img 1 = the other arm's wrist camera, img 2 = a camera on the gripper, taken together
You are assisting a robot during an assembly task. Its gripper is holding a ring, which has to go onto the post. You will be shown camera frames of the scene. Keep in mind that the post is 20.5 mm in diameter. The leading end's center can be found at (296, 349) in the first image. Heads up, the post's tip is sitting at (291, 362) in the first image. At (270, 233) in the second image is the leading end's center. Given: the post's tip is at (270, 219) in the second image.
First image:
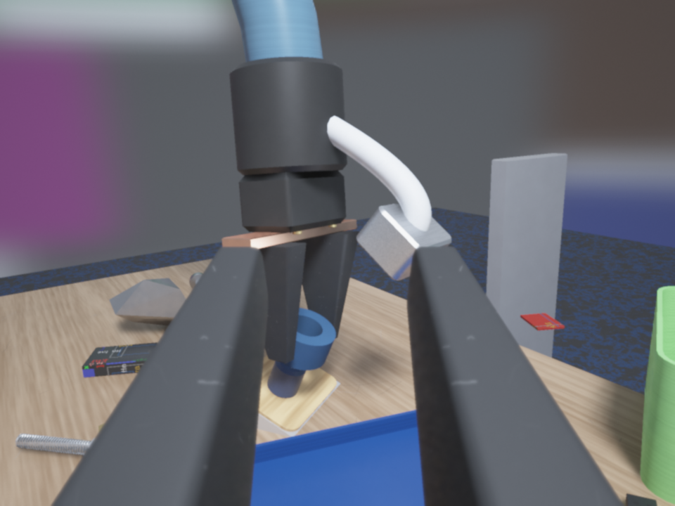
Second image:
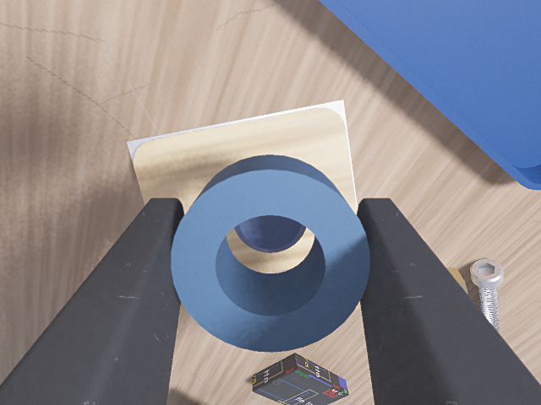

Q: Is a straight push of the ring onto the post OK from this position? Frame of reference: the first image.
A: Yes. It's lined up and straight, so push it straight on.

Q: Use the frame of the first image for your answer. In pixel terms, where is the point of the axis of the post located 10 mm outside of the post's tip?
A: (296, 350)

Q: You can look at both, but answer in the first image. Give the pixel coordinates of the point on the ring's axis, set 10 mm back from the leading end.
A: (301, 337)

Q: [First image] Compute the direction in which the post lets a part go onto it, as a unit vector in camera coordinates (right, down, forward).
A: [-0.34, 0.85, 0.39]

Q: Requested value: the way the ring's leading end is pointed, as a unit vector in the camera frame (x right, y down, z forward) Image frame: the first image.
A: [-0.33, 0.86, 0.39]

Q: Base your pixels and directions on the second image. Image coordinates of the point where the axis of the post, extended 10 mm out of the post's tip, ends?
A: (270, 232)

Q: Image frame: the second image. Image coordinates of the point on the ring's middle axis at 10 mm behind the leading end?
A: (270, 249)

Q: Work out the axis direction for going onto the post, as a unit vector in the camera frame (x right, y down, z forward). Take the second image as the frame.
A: [0.00, -0.26, 0.96]

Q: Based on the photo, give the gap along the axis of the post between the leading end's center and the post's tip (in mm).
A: 10.2

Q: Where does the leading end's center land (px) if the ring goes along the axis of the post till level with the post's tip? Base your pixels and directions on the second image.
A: (270, 220)

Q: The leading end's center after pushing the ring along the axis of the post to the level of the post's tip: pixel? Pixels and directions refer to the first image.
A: (291, 362)
